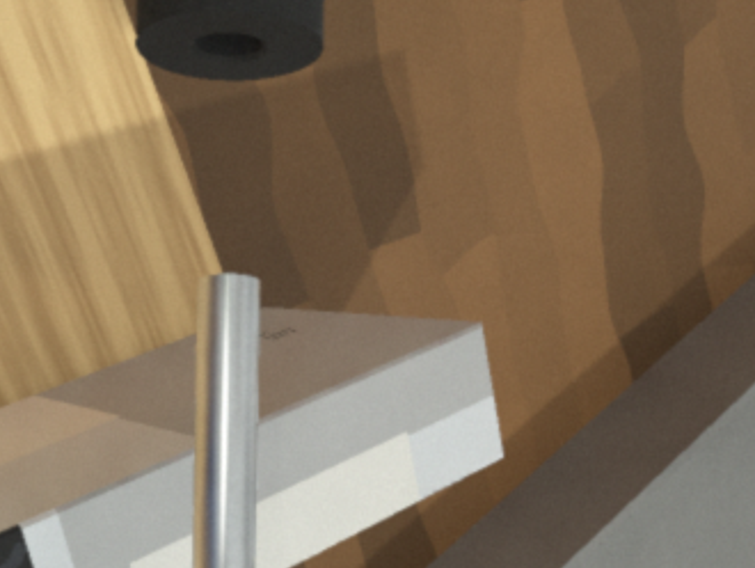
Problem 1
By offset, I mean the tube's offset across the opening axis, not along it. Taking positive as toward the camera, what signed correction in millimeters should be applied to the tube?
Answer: +3.3 mm
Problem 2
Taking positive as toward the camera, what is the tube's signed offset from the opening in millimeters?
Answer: -3.3 mm
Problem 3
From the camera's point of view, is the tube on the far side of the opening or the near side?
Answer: The far side
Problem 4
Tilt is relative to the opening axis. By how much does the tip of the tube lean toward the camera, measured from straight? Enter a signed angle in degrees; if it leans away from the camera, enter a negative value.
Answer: -3.4°
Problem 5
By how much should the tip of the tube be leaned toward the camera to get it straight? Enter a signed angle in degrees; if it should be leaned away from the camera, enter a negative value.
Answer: 3.4°
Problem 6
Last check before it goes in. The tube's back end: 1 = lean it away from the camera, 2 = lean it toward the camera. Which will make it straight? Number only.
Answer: 1
